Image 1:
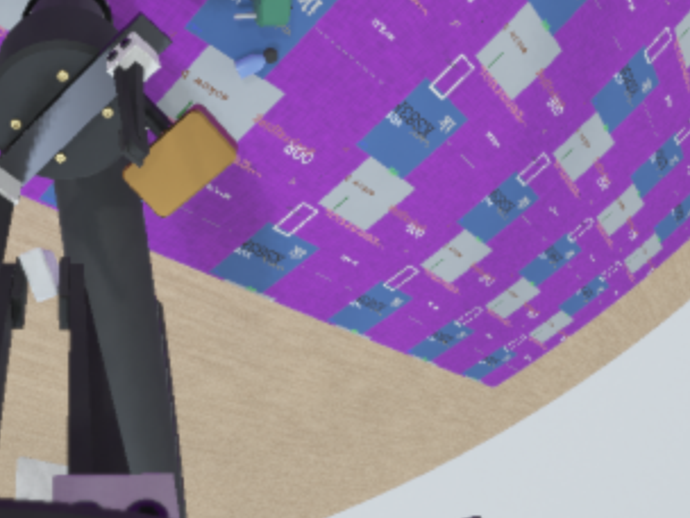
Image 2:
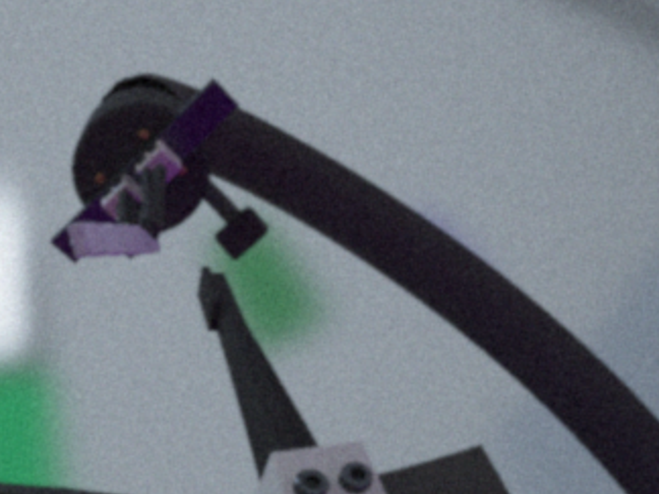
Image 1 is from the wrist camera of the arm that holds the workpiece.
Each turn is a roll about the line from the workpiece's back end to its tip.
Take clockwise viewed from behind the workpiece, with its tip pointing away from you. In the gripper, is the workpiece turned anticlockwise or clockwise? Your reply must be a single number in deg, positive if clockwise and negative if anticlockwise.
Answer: -22
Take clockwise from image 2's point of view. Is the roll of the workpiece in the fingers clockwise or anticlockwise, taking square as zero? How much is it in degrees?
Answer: Clockwise, 22°
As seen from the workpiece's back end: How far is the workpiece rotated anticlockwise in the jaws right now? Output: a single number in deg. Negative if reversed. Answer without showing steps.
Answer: 22
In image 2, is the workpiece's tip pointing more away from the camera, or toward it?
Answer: Toward
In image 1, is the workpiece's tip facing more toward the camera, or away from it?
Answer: Away
